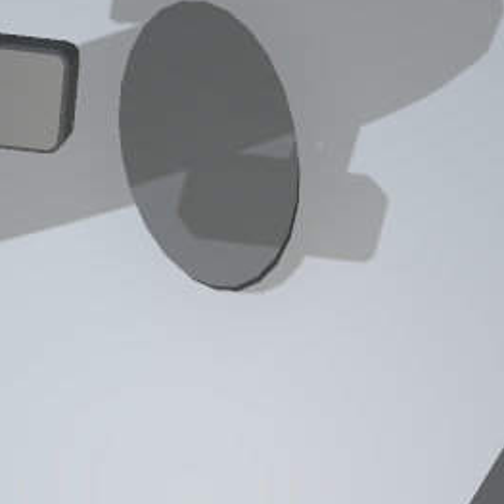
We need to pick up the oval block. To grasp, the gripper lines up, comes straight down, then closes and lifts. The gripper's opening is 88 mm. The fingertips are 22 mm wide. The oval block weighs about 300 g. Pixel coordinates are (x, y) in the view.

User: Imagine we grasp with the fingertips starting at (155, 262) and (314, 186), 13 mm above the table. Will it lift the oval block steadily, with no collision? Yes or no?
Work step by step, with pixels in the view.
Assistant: Way in: clear.
The fingers overlap it by 21 mm from their tips.
Width at the pads: 78 mm
Once gripped, the pads press on it about 20° from head-on.
Weight: about 300 g
Center of mass: (210, 146), 41 mm horizontally from the middle of where it's gripped
The pads can hold that.
Answer: Yes
